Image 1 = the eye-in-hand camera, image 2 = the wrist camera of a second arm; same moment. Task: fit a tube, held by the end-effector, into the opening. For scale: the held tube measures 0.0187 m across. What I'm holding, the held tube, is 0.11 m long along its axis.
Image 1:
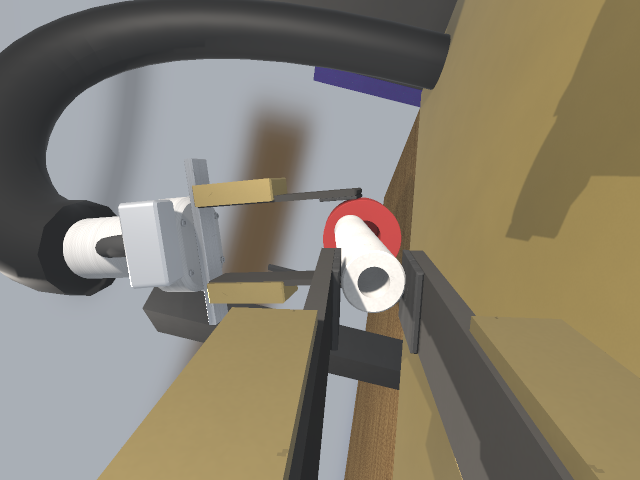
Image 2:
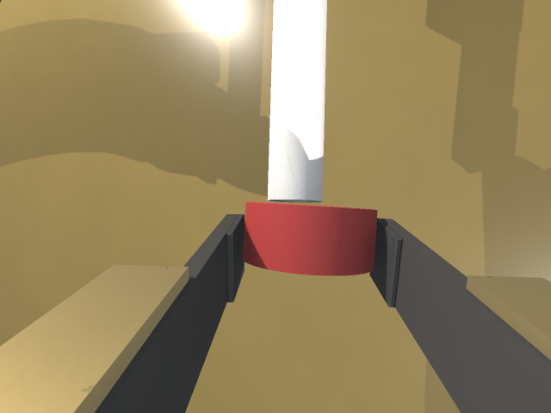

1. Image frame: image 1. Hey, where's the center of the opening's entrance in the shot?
(364, 236)
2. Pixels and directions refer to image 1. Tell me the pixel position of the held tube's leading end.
(350, 230)
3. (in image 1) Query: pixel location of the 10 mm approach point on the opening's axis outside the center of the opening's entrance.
(365, 239)
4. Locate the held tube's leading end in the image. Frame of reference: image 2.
(294, 201)
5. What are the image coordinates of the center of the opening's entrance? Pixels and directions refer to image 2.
(305, 205)
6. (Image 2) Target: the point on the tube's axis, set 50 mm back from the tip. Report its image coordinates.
(298, 57)
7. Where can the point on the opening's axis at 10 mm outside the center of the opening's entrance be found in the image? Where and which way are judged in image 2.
(307, 178)
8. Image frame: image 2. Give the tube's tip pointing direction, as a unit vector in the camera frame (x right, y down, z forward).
[-0.03, 1.00, -0.04]
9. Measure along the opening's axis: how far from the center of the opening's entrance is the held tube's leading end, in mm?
1 mm
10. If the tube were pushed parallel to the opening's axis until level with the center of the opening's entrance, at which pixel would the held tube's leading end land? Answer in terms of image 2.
(294, 204)
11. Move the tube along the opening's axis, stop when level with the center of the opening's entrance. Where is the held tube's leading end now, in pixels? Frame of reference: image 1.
(350, 230)
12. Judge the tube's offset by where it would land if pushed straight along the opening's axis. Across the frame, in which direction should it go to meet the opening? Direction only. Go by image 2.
right
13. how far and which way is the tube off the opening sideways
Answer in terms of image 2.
4 mm left
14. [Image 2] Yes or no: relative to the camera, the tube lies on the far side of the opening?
No
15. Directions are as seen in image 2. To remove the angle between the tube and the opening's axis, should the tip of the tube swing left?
yes
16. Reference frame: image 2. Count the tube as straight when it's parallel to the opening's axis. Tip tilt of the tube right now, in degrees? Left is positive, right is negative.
-2°
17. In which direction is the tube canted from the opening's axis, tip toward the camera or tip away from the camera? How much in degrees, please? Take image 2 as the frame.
toward, 2°
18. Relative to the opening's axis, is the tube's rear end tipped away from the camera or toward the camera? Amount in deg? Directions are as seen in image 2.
away, 2°
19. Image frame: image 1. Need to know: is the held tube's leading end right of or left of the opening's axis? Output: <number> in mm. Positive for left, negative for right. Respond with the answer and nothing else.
+8
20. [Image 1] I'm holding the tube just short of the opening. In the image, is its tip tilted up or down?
Down
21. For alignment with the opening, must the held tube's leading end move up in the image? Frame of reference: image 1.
no
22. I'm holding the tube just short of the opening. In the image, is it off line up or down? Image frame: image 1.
up
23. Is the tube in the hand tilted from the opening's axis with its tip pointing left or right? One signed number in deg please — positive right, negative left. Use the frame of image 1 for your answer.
-2
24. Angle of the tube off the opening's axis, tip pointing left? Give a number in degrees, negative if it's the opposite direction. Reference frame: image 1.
+2
